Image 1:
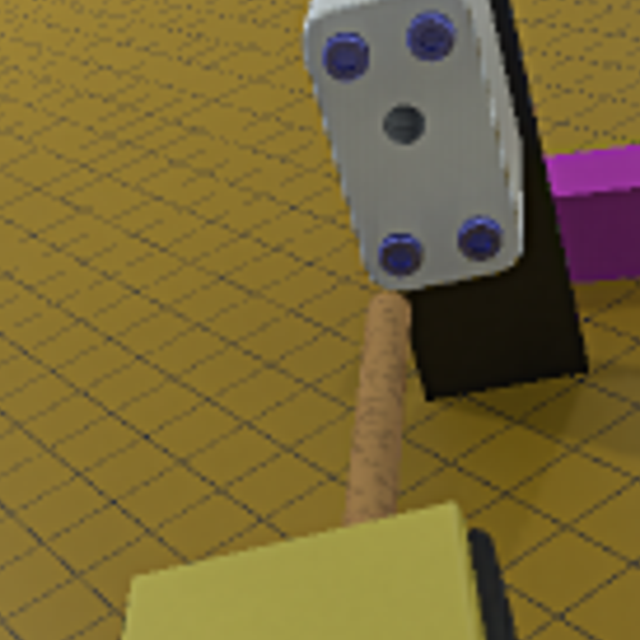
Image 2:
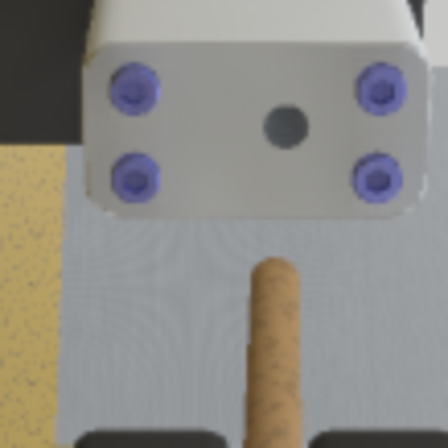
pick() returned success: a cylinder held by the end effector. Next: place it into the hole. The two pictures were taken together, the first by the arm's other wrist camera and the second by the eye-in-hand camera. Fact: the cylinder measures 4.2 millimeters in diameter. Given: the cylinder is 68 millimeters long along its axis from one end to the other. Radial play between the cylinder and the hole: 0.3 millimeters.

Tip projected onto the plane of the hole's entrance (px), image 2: [259, 125]
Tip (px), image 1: [389, 310]
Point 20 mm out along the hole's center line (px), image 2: [295, 198]
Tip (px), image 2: [274, 279]
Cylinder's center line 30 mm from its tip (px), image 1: [371, 506]
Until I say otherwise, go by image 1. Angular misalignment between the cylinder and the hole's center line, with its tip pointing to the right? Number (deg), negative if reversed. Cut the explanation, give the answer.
-1
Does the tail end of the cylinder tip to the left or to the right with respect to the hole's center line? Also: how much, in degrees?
Right, 1 deg
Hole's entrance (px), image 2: [286, 127]
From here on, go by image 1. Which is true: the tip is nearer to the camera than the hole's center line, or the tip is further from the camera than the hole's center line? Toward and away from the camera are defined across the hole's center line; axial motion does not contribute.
Further
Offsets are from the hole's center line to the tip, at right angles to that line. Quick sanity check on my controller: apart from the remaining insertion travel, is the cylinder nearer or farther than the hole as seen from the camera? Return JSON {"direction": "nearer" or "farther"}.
{"direction": "farther"}
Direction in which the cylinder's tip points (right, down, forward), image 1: [0.10, -0.58, 0.81]
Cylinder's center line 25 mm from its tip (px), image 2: [272, 420]
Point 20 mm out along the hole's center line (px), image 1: [395, 198]
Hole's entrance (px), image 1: [404, 124]
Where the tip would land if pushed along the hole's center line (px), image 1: [408, 147]
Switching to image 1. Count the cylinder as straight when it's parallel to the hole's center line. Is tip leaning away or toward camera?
toward
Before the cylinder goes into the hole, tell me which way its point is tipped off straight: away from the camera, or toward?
Toward
